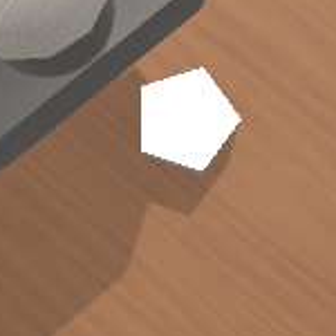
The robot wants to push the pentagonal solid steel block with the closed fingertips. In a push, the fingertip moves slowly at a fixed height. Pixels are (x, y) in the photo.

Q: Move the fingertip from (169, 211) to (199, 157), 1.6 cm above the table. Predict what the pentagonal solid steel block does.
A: It slides, and turns counterclockwise by about 25° (seen from above).
